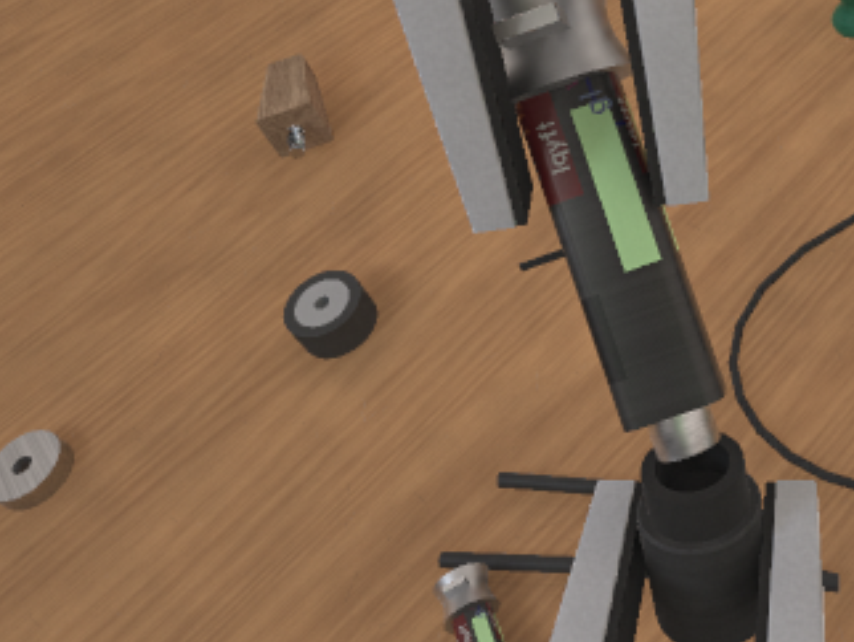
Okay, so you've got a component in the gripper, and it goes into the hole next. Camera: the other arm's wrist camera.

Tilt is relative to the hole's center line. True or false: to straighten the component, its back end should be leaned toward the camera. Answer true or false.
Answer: true

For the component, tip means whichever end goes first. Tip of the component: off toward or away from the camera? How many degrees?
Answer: Toward, 27.4°

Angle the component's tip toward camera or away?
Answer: away

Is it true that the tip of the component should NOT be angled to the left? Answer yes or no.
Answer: no

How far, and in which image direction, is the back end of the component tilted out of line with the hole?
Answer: 9.5° to the left
